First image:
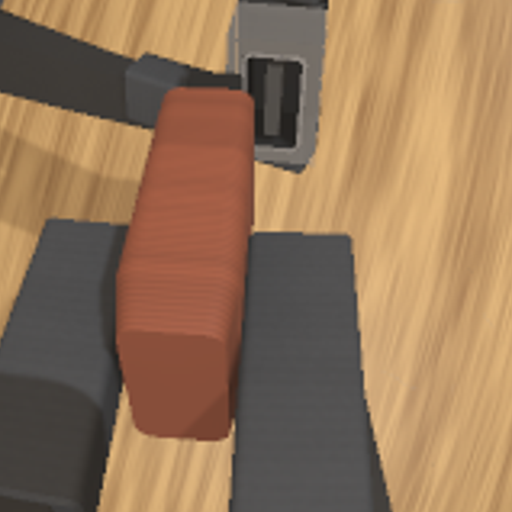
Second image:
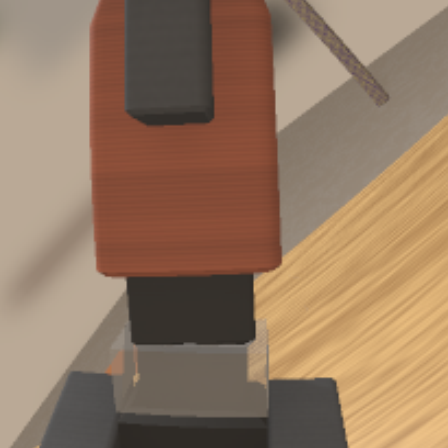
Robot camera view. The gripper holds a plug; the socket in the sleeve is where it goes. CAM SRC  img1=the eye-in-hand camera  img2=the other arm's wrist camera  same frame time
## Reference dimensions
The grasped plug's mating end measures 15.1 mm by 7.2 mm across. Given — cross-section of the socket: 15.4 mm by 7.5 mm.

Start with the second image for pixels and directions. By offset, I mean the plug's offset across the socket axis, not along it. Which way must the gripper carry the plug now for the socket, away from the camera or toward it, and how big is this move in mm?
Away from the camera, 7.4 mm.
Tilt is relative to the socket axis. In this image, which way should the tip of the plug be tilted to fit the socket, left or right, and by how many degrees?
Left, 2 degrees
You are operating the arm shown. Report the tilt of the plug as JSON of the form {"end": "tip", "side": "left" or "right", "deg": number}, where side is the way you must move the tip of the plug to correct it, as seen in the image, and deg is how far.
{"end": "tip", "side": "left", "deg": 2}
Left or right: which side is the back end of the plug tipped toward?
Left
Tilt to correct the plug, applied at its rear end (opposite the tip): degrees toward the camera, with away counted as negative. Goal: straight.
4°
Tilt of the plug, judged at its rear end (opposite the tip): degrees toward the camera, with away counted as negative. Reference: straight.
-4°
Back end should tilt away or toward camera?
toward
